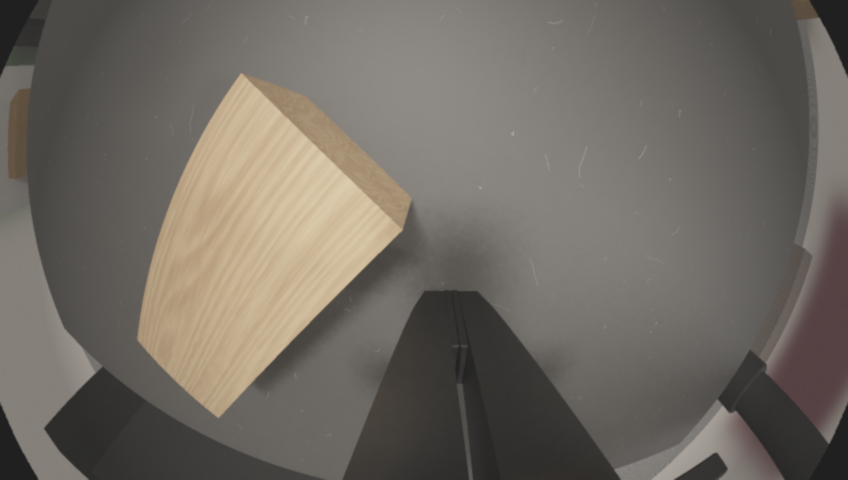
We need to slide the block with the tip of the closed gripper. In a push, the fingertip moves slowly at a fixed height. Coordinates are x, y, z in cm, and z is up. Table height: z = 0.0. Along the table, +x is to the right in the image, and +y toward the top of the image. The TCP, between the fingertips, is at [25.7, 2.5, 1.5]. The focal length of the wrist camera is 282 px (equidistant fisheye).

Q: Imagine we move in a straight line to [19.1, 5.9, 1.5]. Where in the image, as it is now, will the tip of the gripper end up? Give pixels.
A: [272, 221]

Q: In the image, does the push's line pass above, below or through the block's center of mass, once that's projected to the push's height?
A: Above it

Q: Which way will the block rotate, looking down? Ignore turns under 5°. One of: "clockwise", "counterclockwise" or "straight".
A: counterclockwise

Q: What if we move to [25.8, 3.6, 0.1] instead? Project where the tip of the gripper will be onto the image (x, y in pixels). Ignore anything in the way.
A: [452, 268]

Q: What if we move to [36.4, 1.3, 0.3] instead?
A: [641, 302]

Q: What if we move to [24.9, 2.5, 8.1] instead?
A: [430, 477]

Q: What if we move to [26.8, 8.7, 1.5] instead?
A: [490, 135]
